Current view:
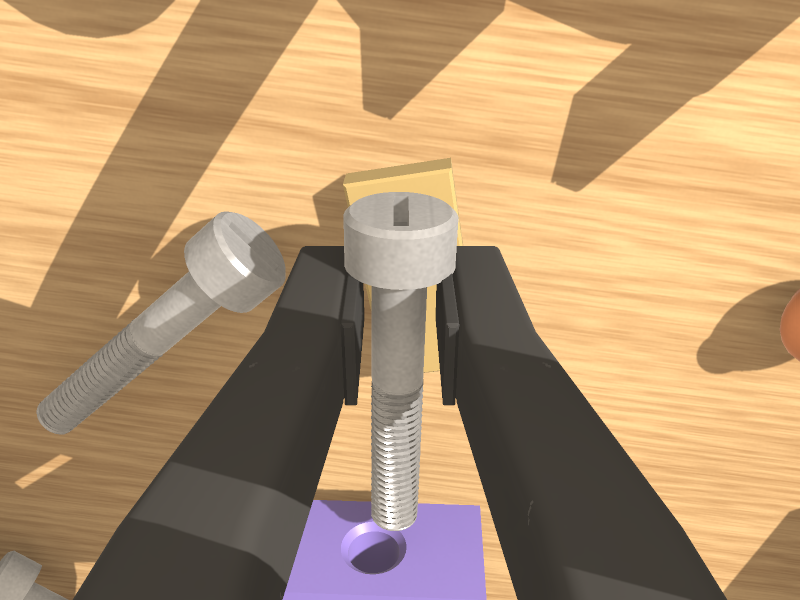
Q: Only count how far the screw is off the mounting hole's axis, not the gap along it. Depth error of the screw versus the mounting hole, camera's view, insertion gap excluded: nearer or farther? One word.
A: farther
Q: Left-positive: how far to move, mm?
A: 4.5 mm
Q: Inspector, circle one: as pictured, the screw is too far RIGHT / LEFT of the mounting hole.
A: Right
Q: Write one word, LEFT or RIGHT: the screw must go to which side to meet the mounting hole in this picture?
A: LEFT
